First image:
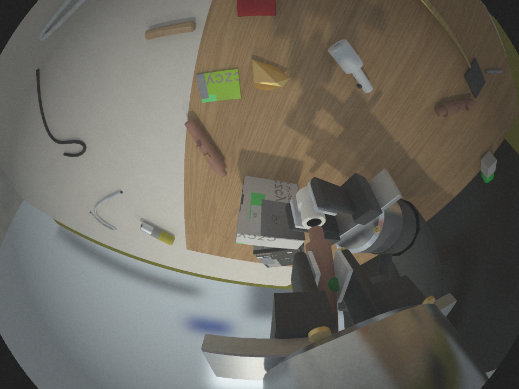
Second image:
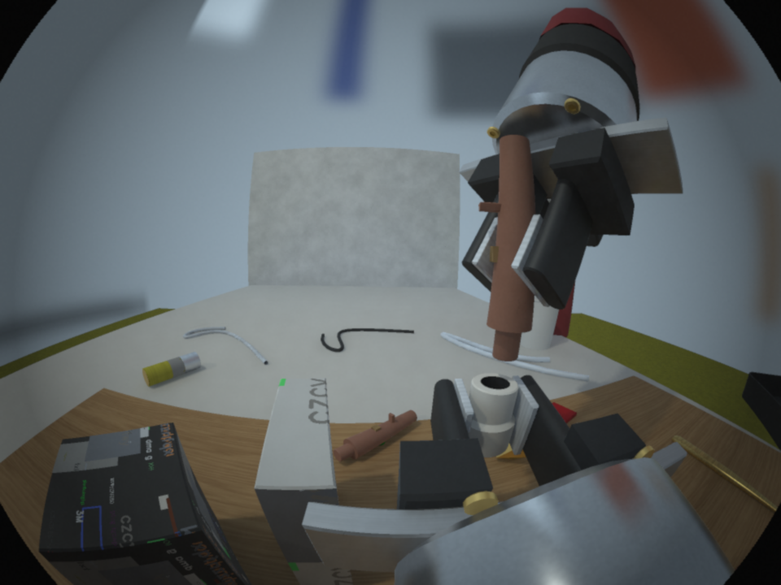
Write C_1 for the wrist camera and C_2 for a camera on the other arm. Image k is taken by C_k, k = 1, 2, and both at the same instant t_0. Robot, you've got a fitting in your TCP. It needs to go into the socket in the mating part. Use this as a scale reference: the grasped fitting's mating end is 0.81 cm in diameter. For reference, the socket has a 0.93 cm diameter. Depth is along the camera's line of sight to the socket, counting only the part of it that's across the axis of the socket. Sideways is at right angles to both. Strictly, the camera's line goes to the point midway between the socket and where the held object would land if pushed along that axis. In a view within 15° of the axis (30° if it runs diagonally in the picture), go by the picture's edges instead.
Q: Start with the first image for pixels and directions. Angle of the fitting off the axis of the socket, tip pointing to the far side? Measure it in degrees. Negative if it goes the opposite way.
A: -1

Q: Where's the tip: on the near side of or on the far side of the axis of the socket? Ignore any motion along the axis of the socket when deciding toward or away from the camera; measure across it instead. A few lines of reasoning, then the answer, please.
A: The first image: tip at [315, 229], socket at [314, 222]
The second image: tip at [504, 356], socket at [495, 382]
Let g be the gap along the axis, d the offset away from the first image's camera, and s the offset to the right in the first image
s ≈ 0.1 mm
In the first image it looks 3.9 mm out along the axis: 0.85 g + 0.52 d = 3.9
In the second image it looks 8.1 mm out along the axis: 0.91 g - 0.4 d - 0.15 s = 8.1
Solving: g = 7.1 mm, d = -4.1 mm
So: Near side

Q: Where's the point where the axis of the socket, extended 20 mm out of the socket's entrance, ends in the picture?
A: [319, 253]

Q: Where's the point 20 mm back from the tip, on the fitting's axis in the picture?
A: [320, 262]

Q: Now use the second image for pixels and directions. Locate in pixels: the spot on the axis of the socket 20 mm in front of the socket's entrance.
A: [504, 317]

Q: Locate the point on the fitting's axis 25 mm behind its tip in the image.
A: [514, 274]

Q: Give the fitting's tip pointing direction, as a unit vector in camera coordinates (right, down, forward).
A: [-0.03, 0.99, 0.15]

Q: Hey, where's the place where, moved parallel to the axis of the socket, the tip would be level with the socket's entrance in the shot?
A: [501, 378]

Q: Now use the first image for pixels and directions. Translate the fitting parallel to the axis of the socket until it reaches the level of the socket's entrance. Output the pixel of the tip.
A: [313, 218]

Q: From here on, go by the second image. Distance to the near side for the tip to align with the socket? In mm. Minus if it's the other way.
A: 3.9

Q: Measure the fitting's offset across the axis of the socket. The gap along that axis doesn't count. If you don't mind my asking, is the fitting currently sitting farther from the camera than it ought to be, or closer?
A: farther
